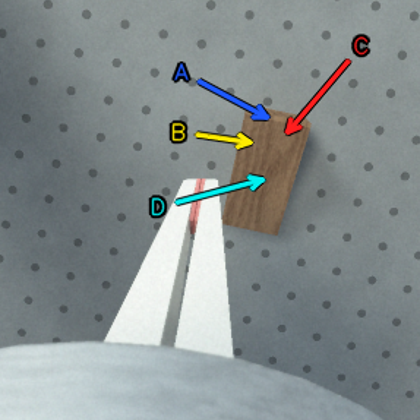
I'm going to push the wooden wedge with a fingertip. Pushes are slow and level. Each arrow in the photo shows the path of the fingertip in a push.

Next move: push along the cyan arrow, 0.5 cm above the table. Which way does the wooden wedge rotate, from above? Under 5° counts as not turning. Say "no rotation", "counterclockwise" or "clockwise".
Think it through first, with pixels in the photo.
The push goes from (177, 202) to (262, 179).
In the photo, it goes mostly right.
The center of mass is at (266, 158).
The push's line passes below the center of mass.
Pushing right, below the center of mass, turns it counterclockwise.
Answer: counterclockwise
